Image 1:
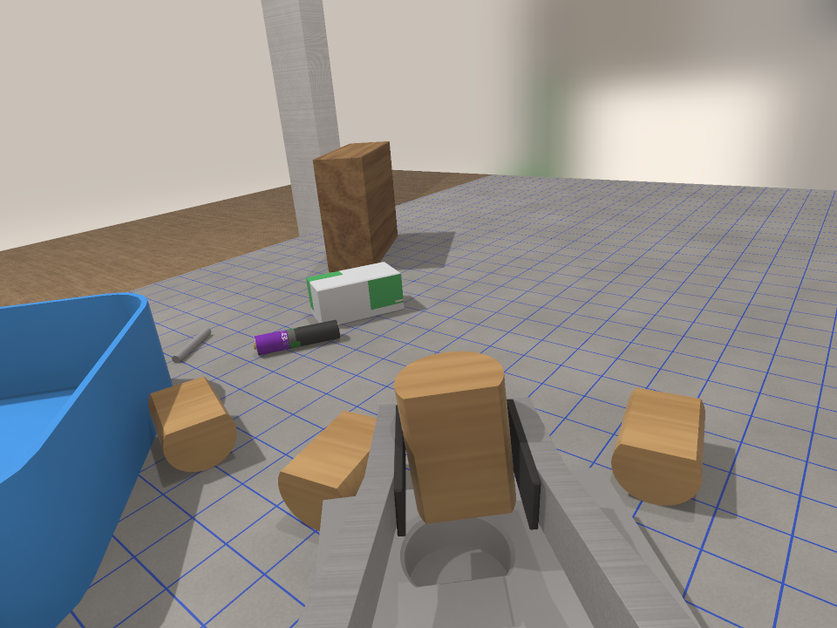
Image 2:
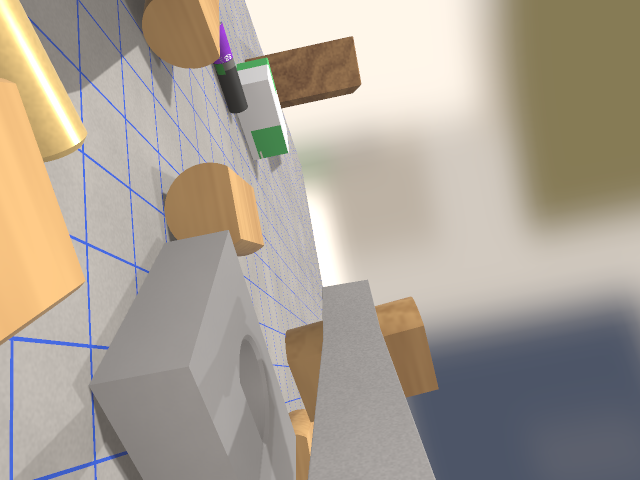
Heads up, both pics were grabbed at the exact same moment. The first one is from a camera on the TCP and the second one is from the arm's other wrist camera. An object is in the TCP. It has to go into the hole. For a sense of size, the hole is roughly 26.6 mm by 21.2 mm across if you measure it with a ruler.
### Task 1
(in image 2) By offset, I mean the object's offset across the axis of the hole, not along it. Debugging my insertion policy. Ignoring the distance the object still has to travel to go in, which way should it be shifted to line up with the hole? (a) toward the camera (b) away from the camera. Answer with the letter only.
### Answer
a
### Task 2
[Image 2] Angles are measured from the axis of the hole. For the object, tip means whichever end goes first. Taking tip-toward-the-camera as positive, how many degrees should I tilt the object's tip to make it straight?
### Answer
2 degrees
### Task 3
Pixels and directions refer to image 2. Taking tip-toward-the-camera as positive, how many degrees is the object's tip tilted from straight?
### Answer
-2 degrees
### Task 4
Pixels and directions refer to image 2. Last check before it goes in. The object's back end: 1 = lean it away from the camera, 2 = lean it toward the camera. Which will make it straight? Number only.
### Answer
1
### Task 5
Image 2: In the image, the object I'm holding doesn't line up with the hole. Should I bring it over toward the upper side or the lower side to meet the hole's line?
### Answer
lower
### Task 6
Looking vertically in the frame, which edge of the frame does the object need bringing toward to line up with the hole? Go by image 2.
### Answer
The bottom edge
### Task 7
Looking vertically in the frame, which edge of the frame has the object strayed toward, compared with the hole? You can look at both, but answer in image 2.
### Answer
The top edge
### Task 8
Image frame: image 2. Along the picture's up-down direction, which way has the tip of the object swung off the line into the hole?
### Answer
Downward
